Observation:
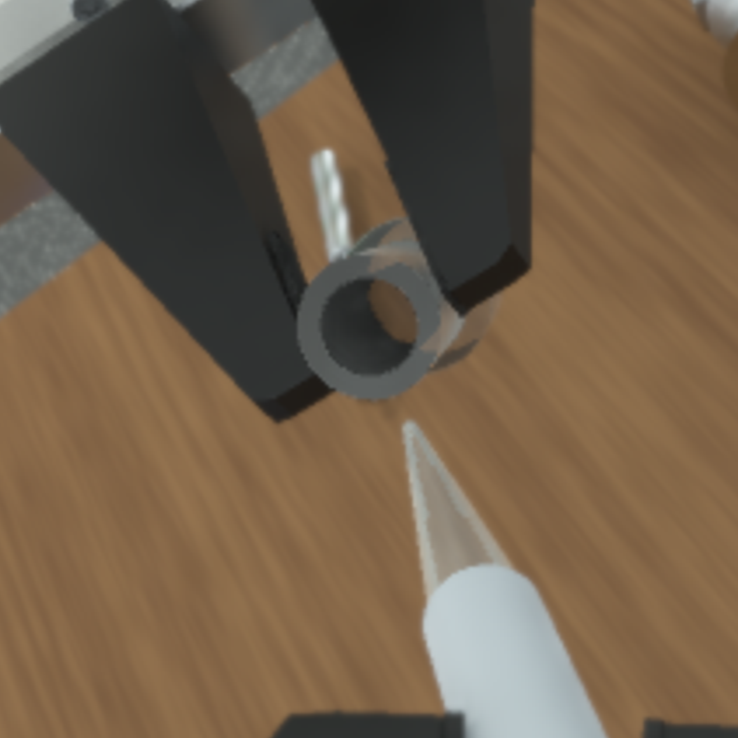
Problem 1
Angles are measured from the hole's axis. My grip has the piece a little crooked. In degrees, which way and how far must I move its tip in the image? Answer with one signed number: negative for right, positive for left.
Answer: -12°

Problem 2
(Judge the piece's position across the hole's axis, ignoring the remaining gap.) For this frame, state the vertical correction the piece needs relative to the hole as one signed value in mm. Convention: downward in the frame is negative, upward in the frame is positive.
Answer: +6 mm

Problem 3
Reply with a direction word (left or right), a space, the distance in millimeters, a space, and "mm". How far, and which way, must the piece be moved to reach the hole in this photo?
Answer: left 7 mm

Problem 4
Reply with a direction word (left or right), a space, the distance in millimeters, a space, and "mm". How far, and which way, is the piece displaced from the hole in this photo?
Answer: right 7 mm

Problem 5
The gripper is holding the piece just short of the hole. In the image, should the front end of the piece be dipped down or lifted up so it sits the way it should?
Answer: down

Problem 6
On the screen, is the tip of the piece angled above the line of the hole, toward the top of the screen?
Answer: Yes
